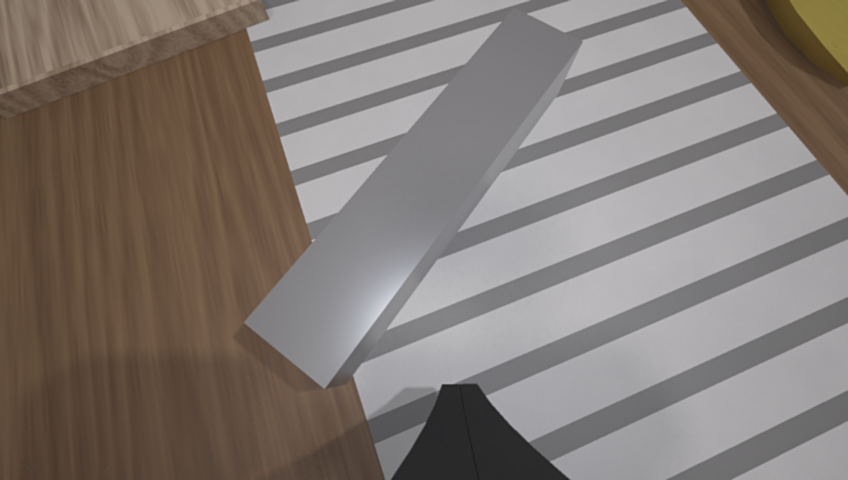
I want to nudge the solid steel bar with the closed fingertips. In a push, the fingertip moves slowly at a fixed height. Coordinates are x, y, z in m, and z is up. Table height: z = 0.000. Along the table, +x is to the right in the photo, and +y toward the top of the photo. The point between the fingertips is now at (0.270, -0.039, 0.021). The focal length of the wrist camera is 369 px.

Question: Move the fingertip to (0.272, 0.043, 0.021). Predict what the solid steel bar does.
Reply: It slides along with almost no turn.

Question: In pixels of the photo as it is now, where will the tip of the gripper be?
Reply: (458, 161)
